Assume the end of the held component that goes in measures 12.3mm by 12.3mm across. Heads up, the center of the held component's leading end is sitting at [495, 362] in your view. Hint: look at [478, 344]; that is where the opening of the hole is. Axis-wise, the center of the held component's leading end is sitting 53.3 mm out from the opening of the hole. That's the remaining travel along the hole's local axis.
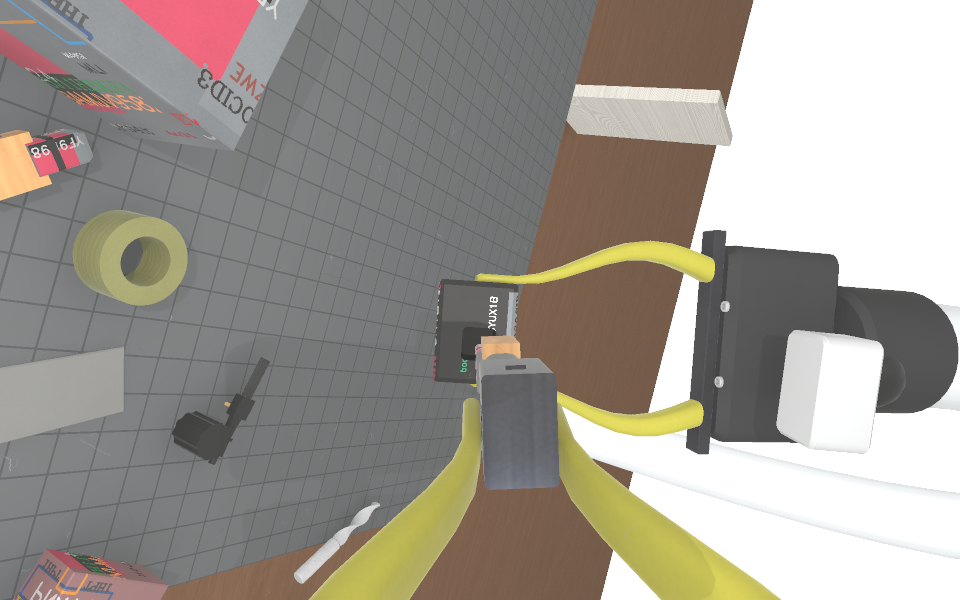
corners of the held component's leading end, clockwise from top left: [479, 347], [510, 346], [511, 377], [480, 378]
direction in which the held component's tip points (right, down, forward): [-0.02, -0.03, 1.00]

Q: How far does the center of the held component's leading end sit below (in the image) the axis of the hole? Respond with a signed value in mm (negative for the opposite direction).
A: 0.1

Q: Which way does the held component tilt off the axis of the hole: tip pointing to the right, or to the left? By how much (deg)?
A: right, 1°

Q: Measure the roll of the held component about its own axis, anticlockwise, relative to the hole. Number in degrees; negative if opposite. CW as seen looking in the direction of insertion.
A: 6
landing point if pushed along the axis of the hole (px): [487, 344]
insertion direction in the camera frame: [-0.03, -0.03, 1.00]
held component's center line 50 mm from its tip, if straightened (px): [508, 391]
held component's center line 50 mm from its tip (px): [505, 390]
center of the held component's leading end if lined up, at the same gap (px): [484, 361]

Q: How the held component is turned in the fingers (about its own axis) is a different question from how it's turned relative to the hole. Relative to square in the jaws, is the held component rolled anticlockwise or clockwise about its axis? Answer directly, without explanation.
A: anticlockwise
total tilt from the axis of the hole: 1°
